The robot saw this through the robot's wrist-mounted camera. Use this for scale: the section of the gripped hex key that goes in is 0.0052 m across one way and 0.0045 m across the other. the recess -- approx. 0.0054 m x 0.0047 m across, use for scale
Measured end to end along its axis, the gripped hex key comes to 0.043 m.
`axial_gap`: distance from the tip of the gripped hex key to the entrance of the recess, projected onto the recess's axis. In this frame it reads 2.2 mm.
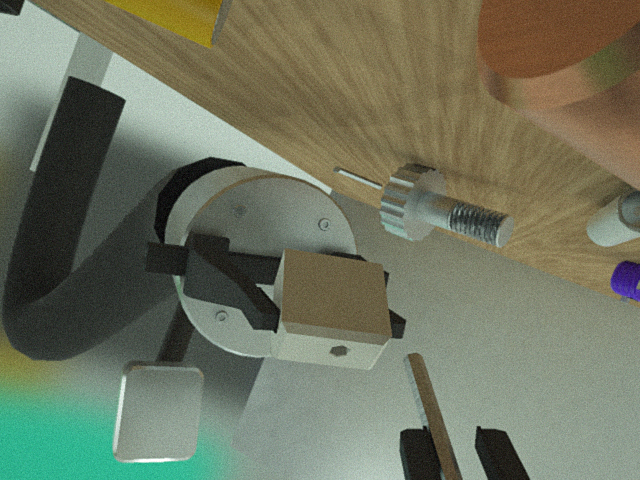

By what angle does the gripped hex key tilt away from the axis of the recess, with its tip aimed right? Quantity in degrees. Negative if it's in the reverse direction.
-8

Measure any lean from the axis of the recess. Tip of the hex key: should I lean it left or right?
Right.

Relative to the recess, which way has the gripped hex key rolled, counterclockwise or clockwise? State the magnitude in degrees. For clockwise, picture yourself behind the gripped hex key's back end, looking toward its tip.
6° clockwise

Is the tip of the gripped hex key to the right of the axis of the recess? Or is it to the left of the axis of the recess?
right

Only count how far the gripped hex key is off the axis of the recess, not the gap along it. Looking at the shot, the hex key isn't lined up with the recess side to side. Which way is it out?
Right

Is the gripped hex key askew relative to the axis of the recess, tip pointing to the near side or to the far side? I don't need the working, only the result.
near side

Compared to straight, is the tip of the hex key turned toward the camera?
Yes
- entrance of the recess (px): [339, 351]
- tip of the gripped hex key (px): [412, 357]
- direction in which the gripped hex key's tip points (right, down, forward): [-0.15, -0.73, 0.67]
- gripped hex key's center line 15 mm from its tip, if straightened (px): [421, 412]
